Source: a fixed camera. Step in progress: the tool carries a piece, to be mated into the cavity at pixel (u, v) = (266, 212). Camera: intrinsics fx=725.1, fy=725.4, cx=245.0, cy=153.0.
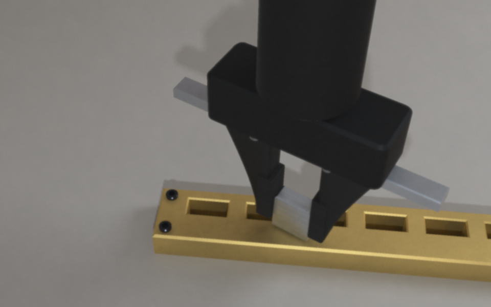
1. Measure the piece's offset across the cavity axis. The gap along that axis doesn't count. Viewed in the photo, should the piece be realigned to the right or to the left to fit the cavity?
Left

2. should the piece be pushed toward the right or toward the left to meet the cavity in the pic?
toward the left

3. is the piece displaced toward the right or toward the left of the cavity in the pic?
toward the right

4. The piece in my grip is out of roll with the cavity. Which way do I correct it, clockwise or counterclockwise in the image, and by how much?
Counterclockwise, by 26°.

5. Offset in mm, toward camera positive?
8.4 mm
